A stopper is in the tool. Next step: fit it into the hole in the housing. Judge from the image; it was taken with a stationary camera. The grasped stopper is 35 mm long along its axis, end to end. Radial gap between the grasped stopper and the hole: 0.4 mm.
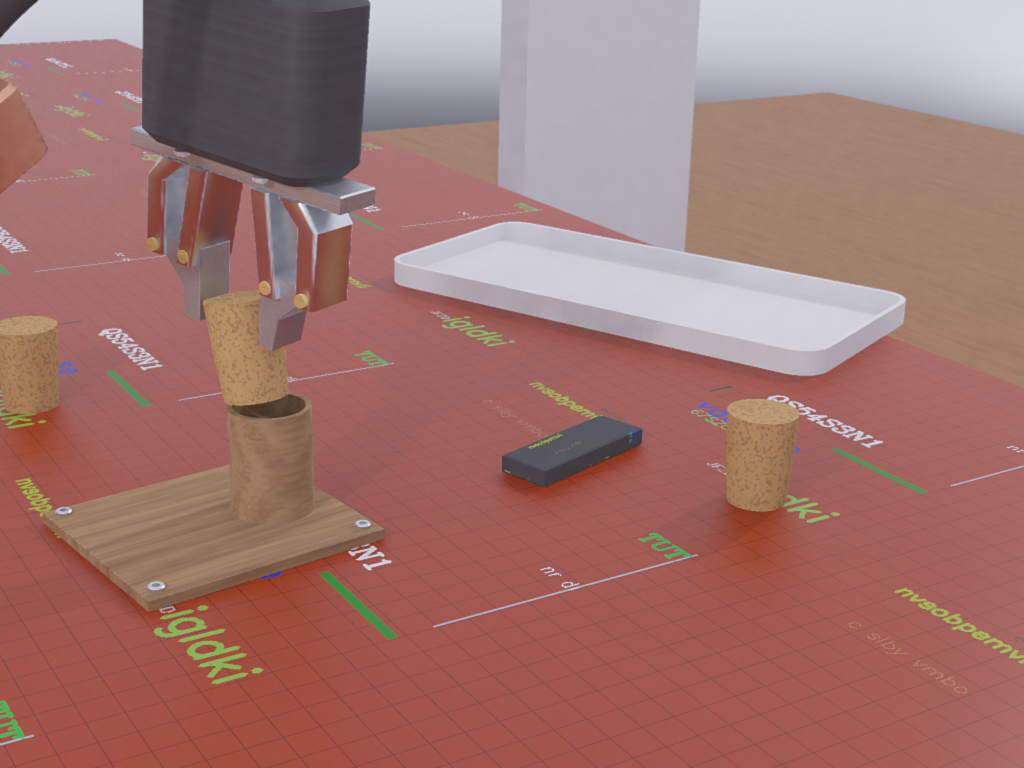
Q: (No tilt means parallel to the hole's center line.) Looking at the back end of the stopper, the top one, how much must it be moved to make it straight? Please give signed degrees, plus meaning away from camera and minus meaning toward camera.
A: -8°
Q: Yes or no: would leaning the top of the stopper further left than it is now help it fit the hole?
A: no
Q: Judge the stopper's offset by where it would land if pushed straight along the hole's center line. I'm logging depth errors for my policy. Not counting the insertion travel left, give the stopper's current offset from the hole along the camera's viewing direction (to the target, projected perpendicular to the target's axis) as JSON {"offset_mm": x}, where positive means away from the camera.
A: {"offset_mm": -3.3}
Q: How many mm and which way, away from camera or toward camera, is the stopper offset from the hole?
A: 3.3 mm toward the camera.
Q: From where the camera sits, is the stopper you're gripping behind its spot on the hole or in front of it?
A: In front
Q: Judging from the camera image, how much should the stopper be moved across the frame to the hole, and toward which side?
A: 4.2 mm toward the right
